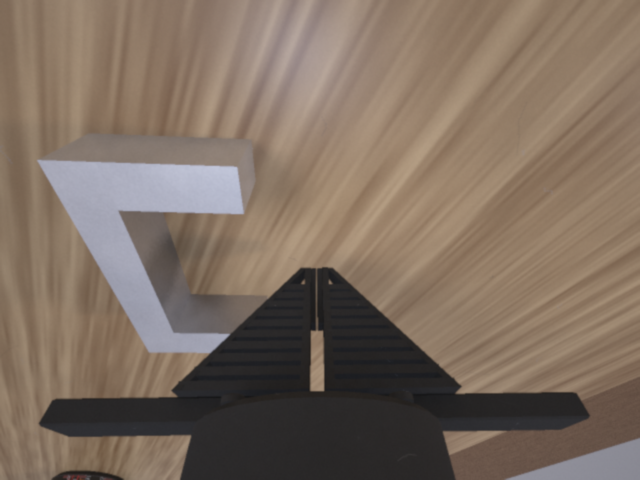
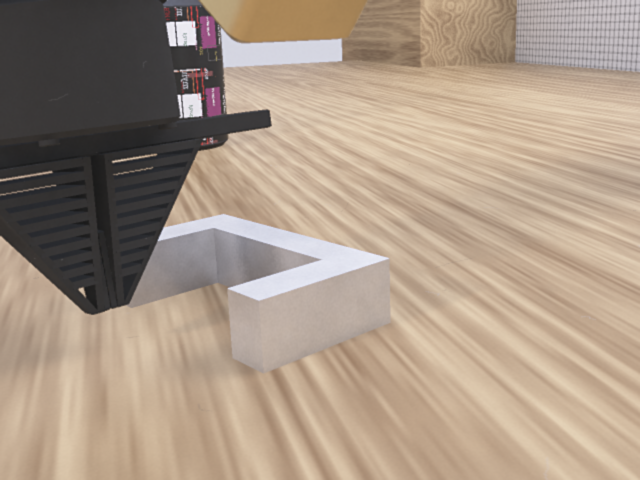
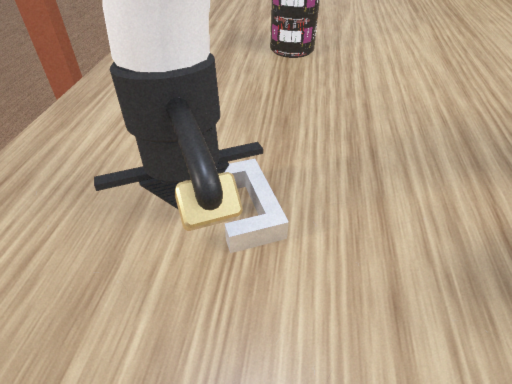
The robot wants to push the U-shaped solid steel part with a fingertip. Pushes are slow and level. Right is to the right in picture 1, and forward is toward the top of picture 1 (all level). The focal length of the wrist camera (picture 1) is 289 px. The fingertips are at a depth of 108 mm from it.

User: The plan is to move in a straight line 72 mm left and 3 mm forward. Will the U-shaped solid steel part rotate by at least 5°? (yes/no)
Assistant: no

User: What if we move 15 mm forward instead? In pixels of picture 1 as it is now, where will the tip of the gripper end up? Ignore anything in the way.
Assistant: (316, 239)

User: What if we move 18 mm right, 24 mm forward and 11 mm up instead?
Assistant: (377, 239)
